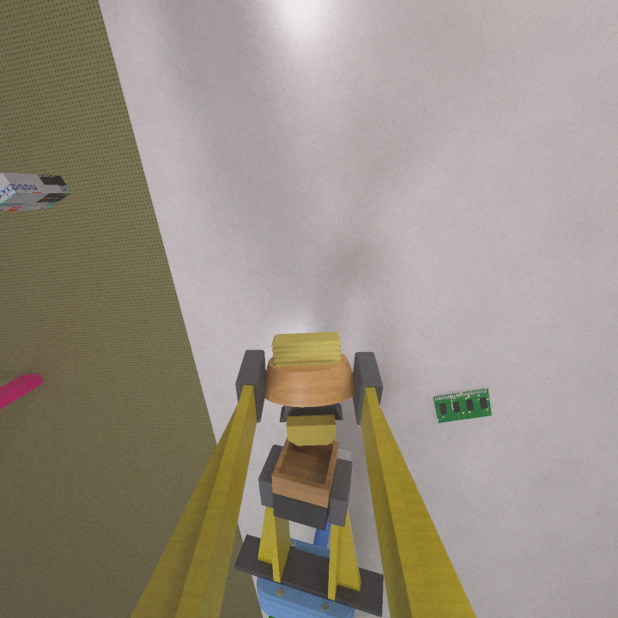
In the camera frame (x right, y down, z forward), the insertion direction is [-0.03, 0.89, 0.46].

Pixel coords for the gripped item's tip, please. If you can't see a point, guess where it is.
(312,434)
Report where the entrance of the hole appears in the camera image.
(307,457)
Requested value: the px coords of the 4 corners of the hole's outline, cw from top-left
(292,435), (333,444), (324,484), (278,472)
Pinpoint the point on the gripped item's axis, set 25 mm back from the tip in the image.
(310,397)
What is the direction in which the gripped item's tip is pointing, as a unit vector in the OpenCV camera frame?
[0.06, 0.93, 0.37]
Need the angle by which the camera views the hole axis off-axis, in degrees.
37
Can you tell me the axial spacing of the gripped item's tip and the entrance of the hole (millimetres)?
19.4
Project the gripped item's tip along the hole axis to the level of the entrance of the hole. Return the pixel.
(311,457)
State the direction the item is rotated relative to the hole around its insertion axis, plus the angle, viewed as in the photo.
counterclockwise, 14°
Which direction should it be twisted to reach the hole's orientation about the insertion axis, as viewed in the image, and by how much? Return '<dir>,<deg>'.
clockwise,14
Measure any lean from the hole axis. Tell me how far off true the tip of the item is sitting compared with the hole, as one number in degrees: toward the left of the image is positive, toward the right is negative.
-5°
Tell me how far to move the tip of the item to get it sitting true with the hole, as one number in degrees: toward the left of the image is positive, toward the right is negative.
5°
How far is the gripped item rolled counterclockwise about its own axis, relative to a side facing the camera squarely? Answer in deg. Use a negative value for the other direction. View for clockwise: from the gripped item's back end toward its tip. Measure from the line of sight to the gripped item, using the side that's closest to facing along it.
-3
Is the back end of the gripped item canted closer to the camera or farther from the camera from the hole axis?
Farther
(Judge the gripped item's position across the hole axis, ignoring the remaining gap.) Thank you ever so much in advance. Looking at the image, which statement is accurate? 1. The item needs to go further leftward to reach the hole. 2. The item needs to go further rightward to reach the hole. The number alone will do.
1
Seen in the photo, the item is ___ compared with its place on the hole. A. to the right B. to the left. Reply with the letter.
A
